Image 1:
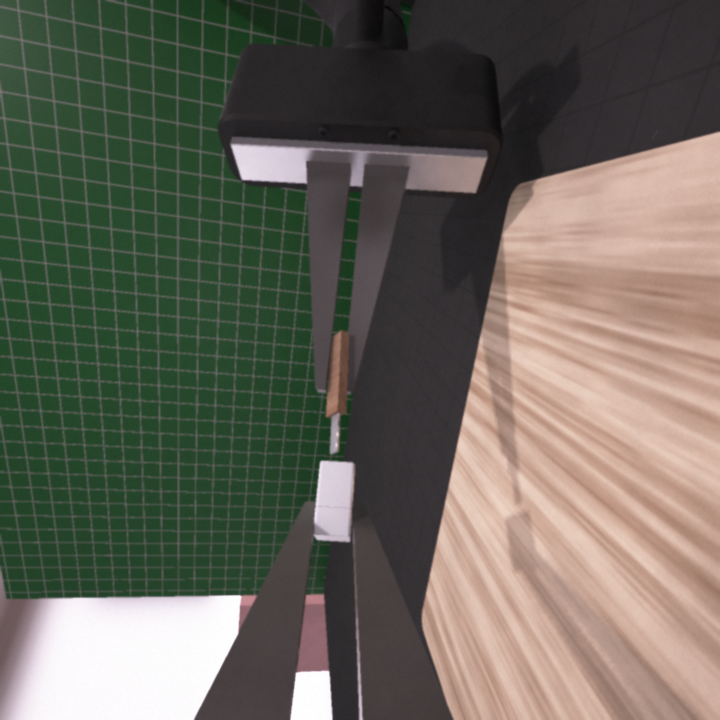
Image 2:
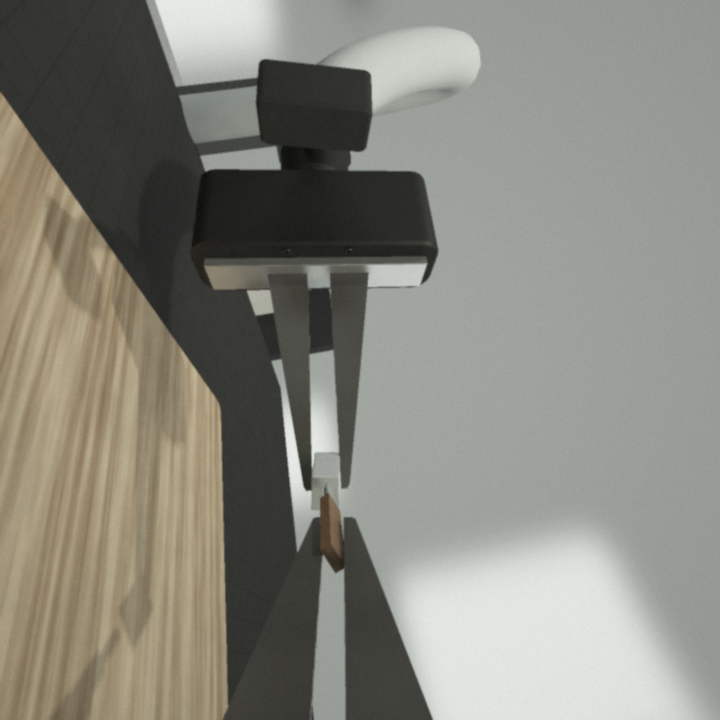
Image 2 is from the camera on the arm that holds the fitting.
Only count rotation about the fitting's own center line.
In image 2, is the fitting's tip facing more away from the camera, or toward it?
Away
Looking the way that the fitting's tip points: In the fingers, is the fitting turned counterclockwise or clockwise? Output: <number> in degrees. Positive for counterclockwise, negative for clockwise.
31.3
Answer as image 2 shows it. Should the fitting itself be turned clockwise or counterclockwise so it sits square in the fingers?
Clockwise
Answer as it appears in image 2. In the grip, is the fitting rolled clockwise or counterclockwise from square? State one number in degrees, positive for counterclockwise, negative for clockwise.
31.3
